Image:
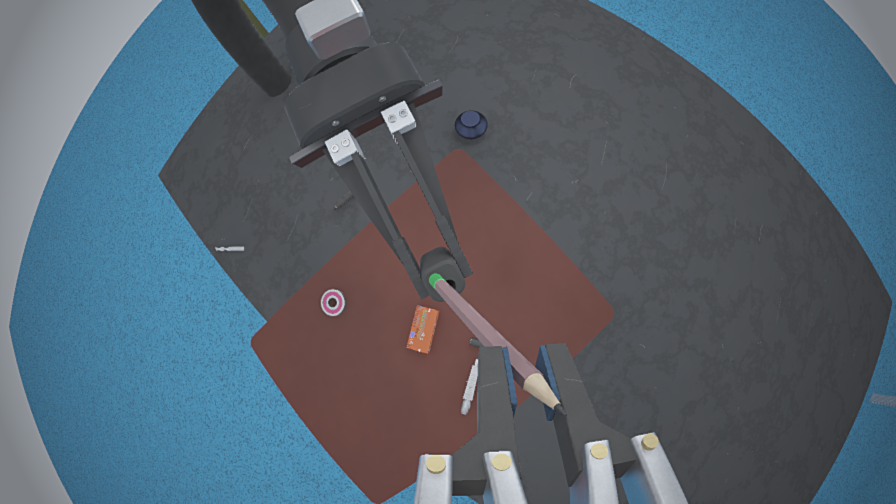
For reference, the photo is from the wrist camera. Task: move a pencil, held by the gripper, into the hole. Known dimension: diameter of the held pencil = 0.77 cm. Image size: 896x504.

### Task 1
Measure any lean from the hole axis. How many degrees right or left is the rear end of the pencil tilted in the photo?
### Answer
10° right.
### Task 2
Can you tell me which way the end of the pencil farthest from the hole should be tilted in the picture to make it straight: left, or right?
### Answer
Left
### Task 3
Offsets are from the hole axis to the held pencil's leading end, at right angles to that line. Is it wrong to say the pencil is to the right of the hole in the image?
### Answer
Yes
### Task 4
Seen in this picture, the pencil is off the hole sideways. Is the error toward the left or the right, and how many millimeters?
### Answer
Toward the left, 7.2 mm
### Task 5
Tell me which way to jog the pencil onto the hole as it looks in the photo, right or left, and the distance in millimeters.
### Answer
Right, 7.2 millimeters
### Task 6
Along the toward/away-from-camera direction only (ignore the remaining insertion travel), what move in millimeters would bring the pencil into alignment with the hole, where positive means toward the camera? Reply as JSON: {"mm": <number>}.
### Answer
{"mm": -7.3}
